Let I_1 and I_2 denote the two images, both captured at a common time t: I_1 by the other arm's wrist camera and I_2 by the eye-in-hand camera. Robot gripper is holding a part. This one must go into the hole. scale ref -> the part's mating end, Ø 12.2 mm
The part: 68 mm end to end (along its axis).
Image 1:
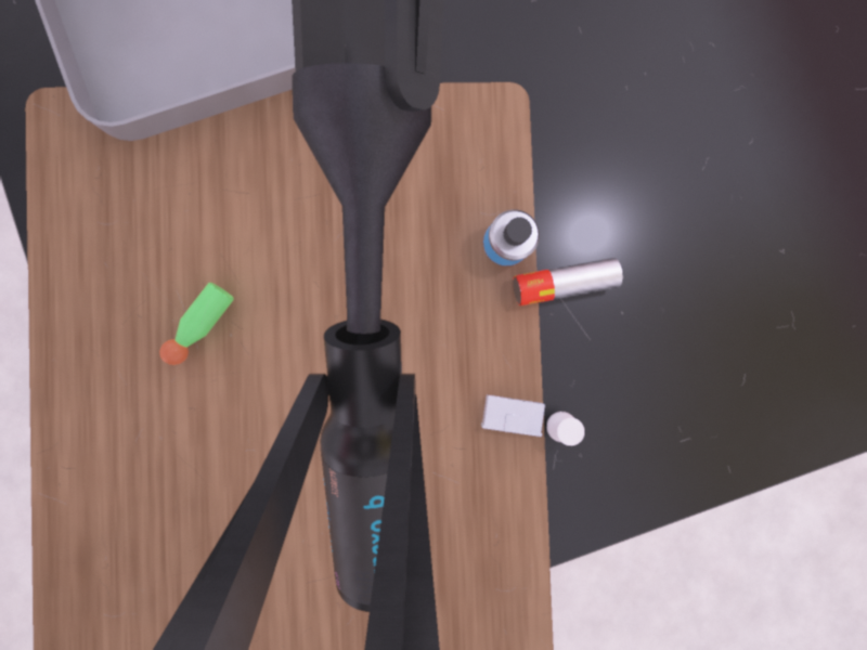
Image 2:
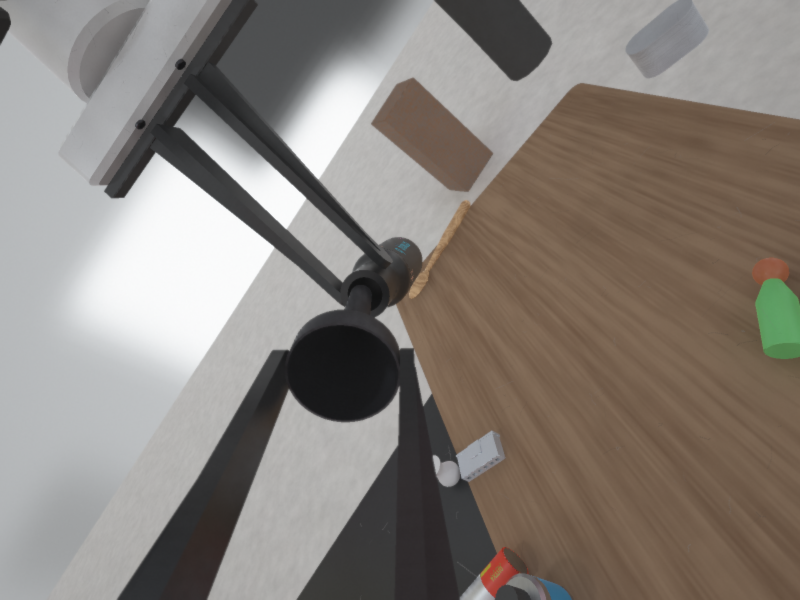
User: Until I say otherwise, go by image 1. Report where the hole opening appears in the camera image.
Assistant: (362, 333)
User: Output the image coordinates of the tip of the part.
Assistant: (364, 329)
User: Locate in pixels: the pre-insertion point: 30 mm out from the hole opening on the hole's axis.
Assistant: (356, 235)
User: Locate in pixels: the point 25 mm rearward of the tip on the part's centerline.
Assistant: (363, 245)
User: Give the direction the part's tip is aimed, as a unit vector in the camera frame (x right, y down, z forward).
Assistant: [-0.03, 0.98, 0.21]
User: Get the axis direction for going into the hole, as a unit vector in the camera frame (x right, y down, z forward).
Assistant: [0.00, 0.91, 0.41]
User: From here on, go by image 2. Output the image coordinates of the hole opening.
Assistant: (364, 294)
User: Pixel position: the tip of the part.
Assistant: (361, 294)
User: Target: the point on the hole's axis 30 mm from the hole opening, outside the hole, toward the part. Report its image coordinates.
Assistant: (348, 311)
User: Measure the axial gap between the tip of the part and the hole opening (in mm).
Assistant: 2
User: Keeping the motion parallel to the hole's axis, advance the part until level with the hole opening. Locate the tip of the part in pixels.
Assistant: (361, 293)
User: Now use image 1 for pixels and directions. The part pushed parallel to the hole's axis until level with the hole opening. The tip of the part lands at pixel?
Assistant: (364, 334)
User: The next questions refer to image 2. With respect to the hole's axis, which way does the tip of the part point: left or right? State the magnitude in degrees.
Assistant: 8° left
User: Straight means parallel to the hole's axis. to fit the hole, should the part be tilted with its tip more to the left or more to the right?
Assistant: right
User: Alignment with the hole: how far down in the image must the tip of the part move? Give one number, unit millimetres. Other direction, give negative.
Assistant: 0
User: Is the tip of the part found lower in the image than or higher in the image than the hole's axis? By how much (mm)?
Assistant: 0 mm
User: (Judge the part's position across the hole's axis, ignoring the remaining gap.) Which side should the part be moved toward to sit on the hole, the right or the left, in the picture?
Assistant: right
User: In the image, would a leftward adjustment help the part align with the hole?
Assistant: No
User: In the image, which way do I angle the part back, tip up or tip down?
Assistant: Tip down
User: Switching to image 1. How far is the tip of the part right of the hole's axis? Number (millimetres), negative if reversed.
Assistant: +1
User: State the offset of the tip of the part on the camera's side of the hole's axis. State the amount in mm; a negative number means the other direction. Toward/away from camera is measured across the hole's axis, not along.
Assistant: +1
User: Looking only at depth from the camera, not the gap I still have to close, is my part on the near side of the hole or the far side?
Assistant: It's on the near side.
